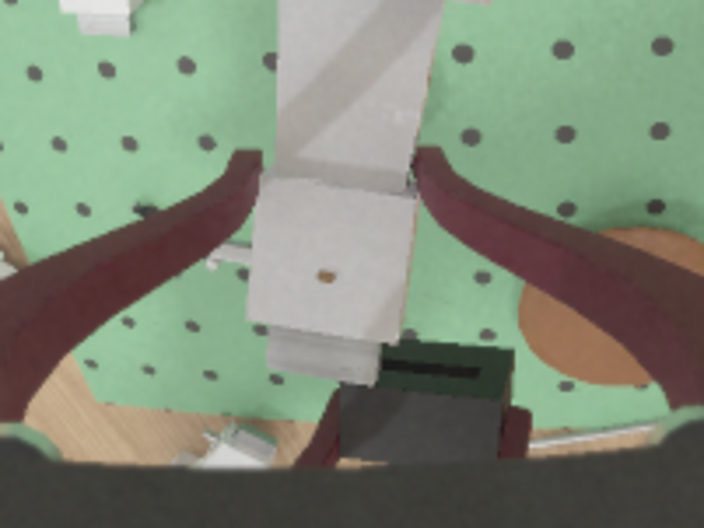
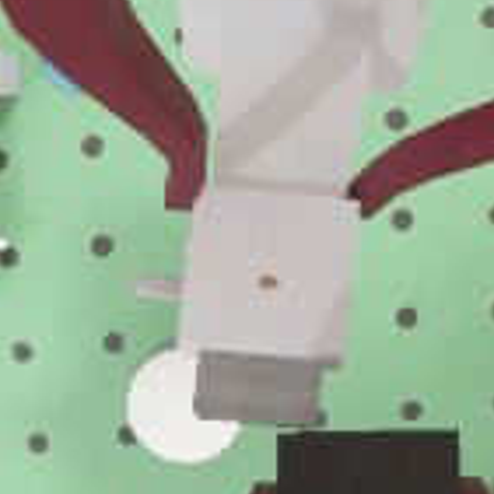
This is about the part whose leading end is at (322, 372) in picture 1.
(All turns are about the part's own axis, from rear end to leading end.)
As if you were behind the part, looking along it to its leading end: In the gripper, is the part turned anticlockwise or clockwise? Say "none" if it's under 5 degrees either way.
clockwise

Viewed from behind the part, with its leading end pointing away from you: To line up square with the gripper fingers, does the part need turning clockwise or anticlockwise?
anticlockwise

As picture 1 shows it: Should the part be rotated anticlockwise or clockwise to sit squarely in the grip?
anticlockwise

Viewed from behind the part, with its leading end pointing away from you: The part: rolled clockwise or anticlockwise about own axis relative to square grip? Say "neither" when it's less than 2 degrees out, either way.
clockwise
